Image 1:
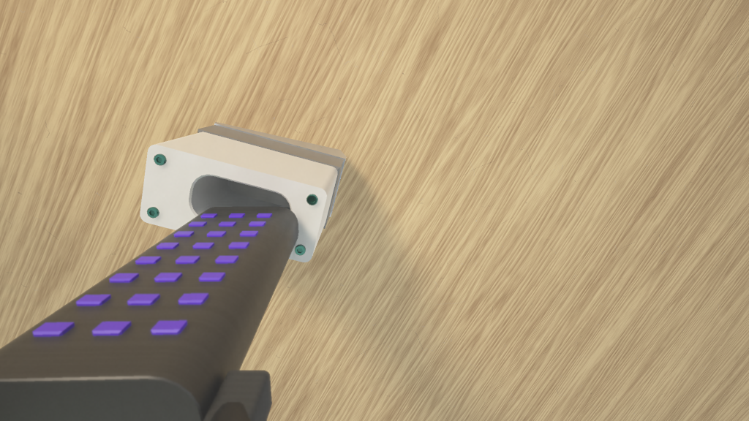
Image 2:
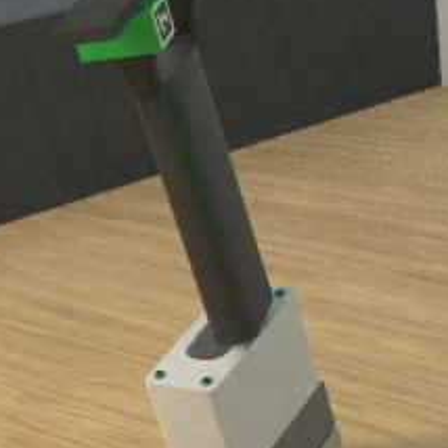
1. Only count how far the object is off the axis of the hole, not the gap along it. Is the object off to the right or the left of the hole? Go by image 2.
It's off to the right.

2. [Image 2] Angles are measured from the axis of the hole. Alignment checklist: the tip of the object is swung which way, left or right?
right

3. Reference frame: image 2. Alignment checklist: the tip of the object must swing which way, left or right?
left

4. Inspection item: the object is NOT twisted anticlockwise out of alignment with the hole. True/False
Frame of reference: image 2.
False

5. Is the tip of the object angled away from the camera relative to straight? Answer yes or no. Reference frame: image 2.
no

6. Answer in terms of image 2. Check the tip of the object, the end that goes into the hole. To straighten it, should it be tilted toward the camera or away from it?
Away from it
